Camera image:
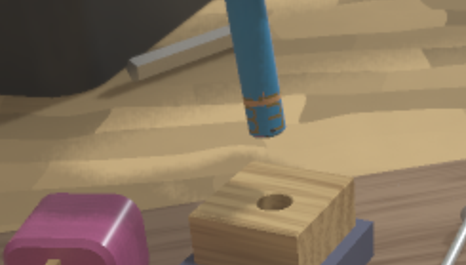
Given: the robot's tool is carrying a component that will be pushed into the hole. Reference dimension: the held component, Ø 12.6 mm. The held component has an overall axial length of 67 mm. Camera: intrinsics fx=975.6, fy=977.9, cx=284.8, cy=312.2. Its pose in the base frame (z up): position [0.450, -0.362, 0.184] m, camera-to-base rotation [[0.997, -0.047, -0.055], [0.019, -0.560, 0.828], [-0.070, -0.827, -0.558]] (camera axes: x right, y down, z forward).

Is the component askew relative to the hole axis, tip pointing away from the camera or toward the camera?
Toward

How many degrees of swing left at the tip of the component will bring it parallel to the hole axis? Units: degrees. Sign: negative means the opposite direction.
+5

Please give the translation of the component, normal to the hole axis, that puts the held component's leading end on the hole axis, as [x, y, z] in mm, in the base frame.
[0.0, 0.0, 0.0]

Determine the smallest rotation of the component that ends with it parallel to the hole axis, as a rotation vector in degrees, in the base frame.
[6, 5, 0]

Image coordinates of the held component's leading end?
[268, 133]

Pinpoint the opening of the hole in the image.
[274, 201]

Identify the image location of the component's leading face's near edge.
[268, 138]

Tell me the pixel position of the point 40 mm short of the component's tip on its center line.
[246, 12]

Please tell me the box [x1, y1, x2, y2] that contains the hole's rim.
[256, 193, 292, 210]

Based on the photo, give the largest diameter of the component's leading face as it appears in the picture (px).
30 px

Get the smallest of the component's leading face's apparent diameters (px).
9 px

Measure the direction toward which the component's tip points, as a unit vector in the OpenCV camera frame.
[0.16, 0.87, 0.46]

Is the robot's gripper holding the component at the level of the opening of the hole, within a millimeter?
No

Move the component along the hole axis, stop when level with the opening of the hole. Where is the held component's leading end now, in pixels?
[274, 201]
